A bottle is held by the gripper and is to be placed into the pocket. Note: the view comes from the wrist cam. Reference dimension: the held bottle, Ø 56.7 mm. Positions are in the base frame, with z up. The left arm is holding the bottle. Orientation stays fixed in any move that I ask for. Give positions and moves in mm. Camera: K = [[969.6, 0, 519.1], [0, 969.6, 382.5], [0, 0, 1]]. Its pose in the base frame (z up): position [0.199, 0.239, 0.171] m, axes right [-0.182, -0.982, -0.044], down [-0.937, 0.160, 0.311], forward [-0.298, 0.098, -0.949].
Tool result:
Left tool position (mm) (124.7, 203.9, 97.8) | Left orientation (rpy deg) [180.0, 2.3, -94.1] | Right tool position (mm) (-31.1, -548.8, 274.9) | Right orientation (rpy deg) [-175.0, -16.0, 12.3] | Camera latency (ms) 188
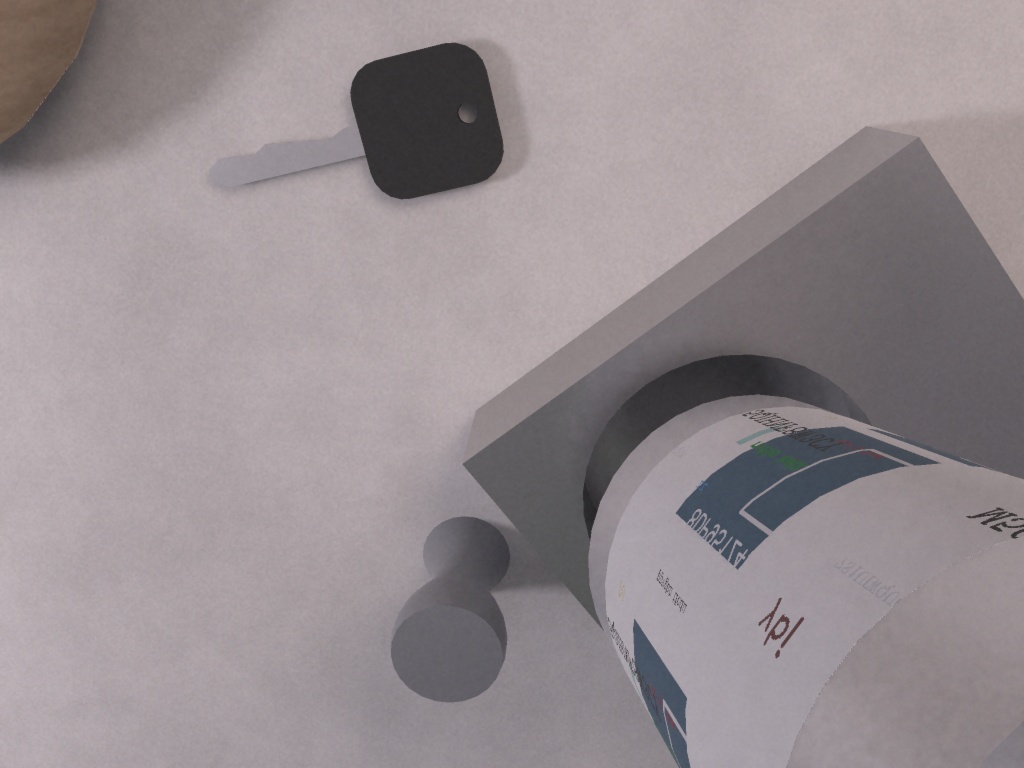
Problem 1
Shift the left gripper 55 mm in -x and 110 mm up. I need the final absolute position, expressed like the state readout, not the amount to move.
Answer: (69.7, 203.9, 207.8)
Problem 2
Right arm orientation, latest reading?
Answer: [-175.0, -16.0, 12.3]
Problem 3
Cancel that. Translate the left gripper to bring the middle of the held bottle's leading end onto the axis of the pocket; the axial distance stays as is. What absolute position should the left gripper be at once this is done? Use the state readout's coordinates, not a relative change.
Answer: (127.2, 202.7, 97.8)
